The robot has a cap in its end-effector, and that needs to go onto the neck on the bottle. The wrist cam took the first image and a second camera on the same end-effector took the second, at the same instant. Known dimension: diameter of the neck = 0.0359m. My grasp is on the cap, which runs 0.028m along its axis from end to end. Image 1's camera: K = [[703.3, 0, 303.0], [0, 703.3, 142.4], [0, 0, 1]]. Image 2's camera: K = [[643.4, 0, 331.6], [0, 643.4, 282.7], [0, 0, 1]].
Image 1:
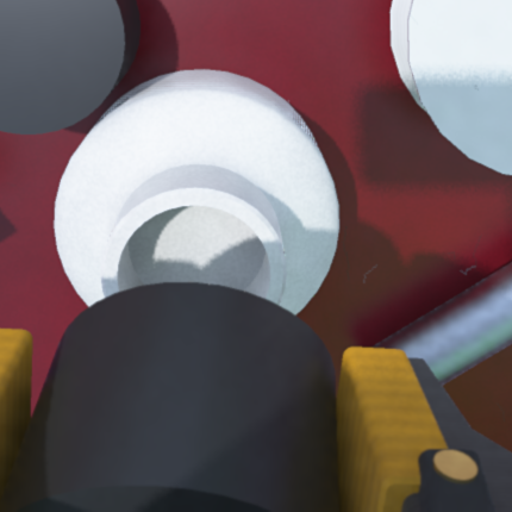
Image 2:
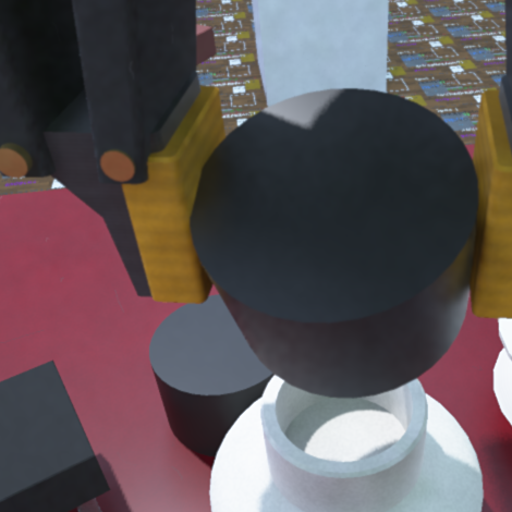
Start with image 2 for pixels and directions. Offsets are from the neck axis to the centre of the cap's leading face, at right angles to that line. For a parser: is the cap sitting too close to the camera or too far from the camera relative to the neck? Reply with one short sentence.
It is too close to the camera.

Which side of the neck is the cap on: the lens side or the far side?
the lens side

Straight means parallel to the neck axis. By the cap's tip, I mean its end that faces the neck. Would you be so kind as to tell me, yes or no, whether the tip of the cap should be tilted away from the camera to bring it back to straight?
No

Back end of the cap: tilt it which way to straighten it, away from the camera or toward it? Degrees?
Away from the camera, 20°

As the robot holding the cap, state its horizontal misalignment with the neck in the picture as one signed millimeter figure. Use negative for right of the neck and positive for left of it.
-2 mm

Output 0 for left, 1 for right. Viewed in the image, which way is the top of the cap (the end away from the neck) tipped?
0

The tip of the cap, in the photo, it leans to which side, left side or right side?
right

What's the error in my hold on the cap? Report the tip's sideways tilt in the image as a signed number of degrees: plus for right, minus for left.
6°
